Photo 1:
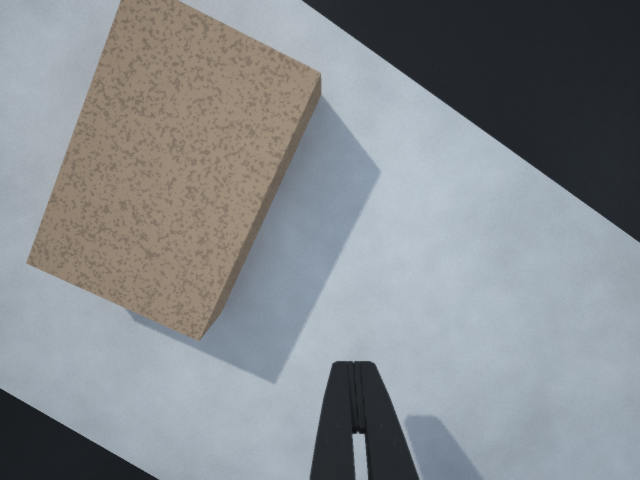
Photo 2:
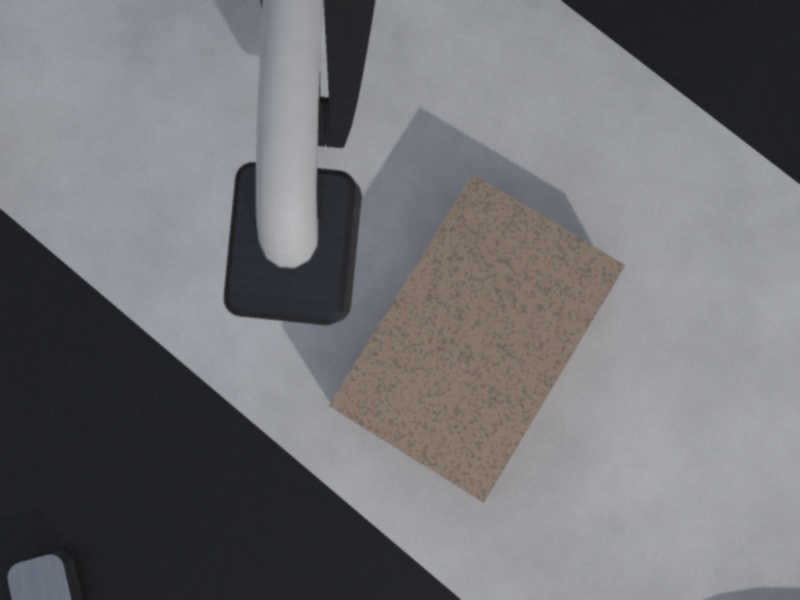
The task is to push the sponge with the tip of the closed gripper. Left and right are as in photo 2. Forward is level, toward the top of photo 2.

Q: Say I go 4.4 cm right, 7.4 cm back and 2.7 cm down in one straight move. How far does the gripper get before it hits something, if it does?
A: About 5.5 cm
